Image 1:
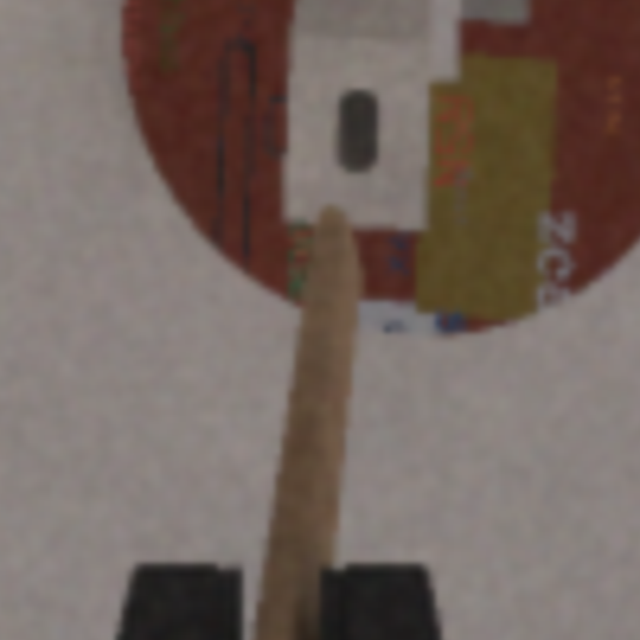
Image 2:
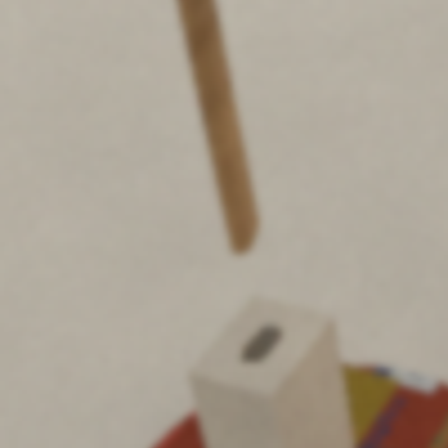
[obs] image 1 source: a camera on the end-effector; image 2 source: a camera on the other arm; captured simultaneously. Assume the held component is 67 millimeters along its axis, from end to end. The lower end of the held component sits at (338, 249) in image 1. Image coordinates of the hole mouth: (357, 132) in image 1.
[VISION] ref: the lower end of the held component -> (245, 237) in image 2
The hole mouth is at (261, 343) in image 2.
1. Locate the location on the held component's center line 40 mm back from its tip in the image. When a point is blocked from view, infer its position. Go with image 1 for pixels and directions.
(298, 577)

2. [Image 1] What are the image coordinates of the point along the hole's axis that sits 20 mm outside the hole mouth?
(350, 253)

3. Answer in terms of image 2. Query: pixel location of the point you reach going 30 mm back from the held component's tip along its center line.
(206, 50)

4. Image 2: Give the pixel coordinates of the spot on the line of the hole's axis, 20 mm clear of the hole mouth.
(239, 233)

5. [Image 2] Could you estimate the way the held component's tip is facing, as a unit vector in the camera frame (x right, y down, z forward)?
[0.09, 0.70, 0.71]

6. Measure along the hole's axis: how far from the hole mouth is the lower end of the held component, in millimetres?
19.7 mm

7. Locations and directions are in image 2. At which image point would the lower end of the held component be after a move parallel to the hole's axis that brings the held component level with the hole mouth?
(267, 346)

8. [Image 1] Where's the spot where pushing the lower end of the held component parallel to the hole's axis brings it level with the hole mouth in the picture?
(347, 130)

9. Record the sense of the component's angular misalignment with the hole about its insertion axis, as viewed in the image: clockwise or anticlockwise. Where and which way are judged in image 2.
anticlockwise

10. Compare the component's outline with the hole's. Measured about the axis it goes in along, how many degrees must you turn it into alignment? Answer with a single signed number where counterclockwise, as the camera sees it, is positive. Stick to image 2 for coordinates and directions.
-16 degrees

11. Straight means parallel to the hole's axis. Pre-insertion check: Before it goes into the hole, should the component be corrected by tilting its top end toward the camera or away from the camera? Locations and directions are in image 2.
Its top end should be tilted 3° away from the camera.

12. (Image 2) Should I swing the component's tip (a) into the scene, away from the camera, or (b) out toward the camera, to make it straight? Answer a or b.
b

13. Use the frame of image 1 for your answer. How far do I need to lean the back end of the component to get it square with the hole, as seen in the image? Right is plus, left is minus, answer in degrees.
2°

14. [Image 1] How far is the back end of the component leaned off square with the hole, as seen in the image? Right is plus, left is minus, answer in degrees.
-2°
